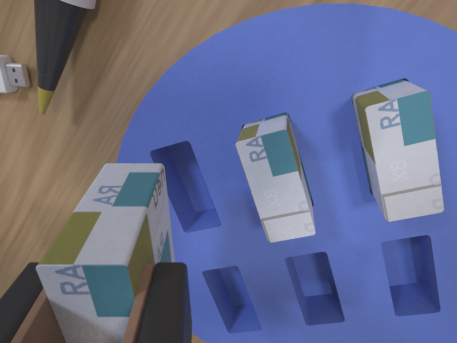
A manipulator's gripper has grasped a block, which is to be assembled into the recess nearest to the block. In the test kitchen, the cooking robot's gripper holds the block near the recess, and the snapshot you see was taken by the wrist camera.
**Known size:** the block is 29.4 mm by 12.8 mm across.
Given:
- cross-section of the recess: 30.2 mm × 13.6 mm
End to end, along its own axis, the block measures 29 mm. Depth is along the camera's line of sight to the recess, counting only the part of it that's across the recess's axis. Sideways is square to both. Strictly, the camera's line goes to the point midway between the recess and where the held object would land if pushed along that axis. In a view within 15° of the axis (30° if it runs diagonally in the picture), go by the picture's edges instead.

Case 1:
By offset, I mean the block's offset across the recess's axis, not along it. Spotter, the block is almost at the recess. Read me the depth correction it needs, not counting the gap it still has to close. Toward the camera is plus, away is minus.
-3.6 mm
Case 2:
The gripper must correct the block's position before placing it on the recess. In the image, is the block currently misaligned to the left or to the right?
To the left
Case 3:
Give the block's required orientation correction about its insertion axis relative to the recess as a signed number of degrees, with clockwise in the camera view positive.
-19.4°
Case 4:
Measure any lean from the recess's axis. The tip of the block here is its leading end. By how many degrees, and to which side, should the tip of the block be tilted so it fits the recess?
11.7° to the right
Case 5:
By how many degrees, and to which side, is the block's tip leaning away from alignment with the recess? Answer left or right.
11.7 degrees, left
